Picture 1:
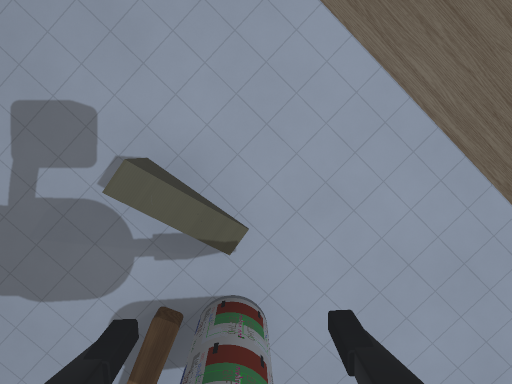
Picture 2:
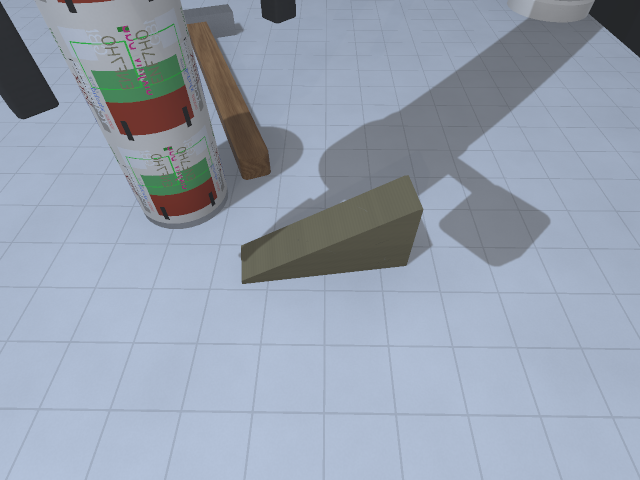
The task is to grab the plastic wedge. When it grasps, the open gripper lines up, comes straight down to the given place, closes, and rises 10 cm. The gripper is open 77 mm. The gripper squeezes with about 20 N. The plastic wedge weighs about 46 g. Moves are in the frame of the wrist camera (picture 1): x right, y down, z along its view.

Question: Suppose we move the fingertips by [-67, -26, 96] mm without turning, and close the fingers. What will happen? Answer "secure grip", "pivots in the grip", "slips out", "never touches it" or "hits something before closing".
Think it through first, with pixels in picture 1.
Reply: Open fingertips: [90, 234] and [201, 230]
Their height above the table: 13 mm
Way in: a finger hits the plastic wedge at [201, 226].
Answer: hits something before closing
